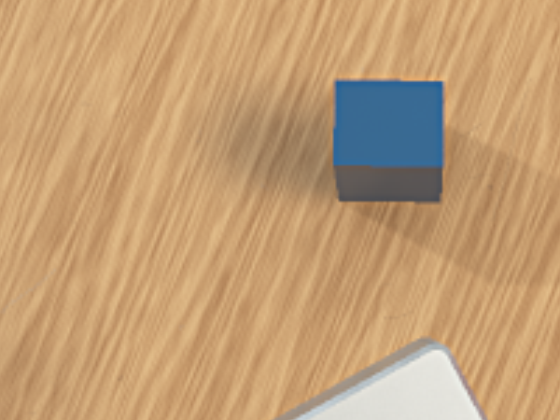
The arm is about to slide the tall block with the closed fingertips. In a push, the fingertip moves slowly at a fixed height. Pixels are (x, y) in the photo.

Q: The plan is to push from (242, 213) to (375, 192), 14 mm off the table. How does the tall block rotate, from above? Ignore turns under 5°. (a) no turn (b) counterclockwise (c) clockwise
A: b
